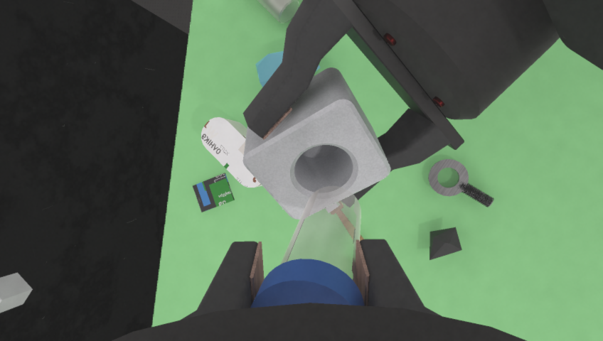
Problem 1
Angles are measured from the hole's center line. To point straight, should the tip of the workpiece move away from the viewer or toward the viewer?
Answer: toward
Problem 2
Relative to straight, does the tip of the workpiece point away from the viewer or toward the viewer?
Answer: away
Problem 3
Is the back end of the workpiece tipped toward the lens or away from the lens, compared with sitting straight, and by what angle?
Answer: Toward the lens, 21°
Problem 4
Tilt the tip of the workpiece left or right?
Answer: Left
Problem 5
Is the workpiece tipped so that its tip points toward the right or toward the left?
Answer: Its tip points toward the right.
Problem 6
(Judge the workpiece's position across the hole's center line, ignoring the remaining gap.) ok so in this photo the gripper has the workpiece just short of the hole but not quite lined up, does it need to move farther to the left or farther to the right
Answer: farther to the left
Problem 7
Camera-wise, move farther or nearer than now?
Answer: Nearer
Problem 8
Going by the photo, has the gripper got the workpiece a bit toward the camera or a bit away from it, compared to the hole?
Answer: A bit away from the camera, 7 mm.
